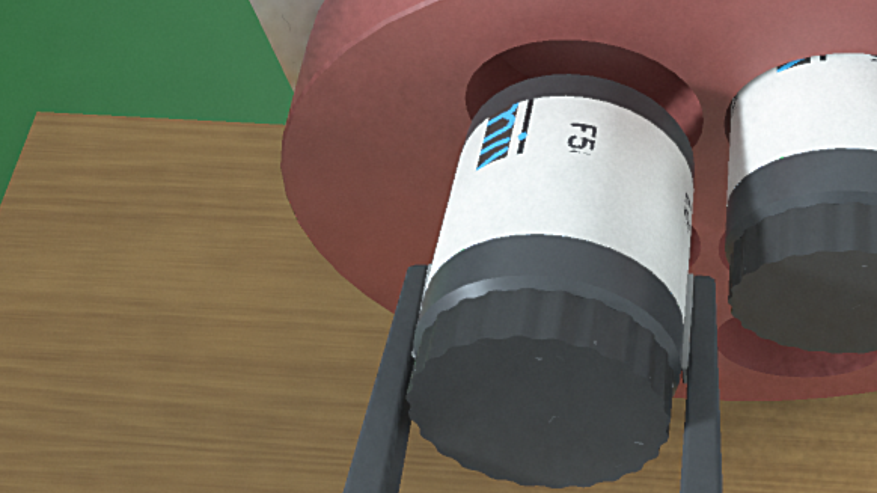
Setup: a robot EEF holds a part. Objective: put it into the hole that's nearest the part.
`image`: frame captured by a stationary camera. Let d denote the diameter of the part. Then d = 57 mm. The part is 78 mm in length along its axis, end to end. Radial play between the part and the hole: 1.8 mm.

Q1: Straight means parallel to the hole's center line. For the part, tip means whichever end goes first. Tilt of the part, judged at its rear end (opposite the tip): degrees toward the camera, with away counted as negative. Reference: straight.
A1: 14°

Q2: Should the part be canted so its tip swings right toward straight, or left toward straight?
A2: Left

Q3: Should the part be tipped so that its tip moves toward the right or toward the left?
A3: Its tip should move toward the left.

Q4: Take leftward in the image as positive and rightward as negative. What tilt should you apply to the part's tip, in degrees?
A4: 2°
